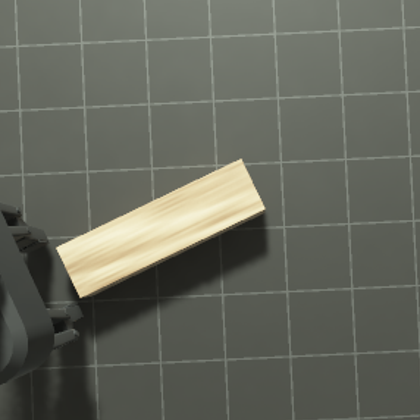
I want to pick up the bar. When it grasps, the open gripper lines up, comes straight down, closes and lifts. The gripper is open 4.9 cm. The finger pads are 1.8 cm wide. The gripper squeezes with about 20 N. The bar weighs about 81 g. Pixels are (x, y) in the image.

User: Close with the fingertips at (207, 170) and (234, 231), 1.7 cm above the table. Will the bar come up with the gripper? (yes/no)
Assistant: yes
